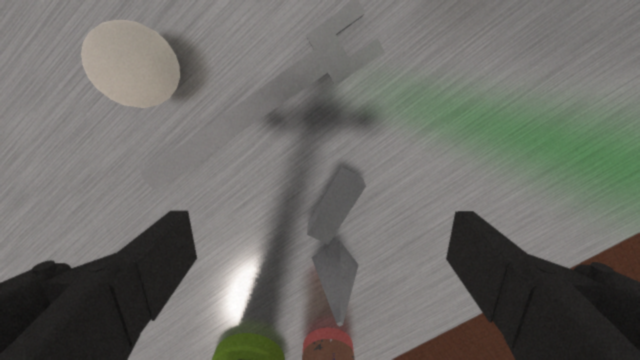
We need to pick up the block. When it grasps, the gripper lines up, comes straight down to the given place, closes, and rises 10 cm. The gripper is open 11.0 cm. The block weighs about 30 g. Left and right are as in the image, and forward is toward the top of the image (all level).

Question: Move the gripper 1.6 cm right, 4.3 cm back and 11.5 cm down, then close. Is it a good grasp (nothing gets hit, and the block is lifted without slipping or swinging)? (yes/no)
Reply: no

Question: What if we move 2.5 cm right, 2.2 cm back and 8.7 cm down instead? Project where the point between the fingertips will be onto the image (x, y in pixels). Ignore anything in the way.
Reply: (354, 197)

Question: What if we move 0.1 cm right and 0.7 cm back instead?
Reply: (324, 249)
